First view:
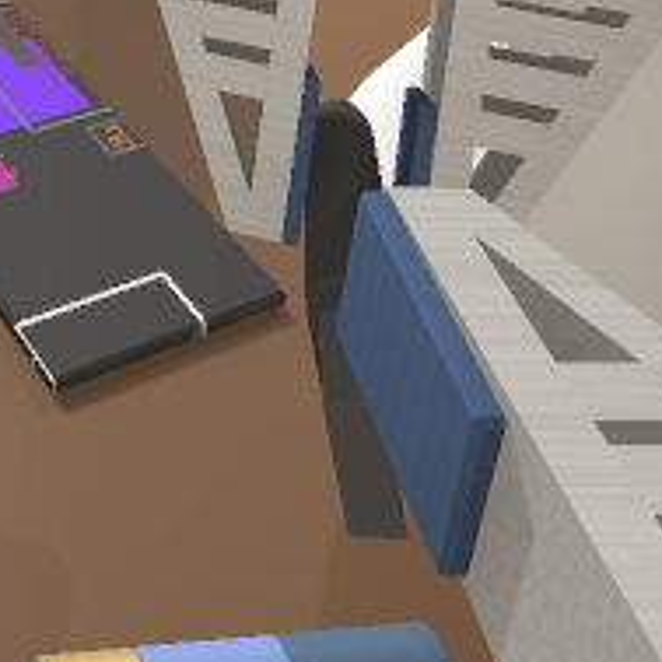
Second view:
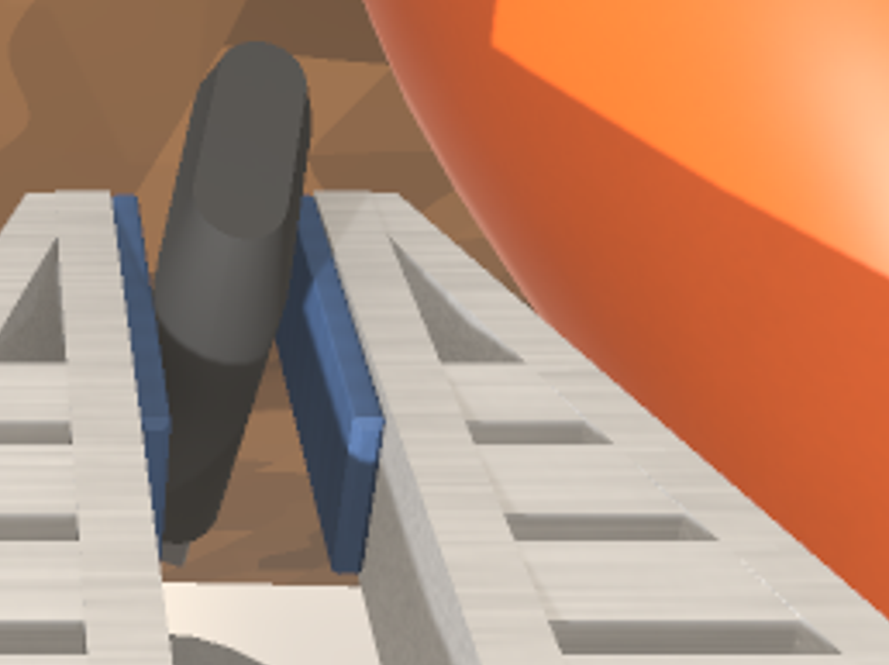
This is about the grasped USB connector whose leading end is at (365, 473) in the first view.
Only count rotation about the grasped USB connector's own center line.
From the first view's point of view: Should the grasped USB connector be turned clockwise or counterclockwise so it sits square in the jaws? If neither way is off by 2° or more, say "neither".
clockwise
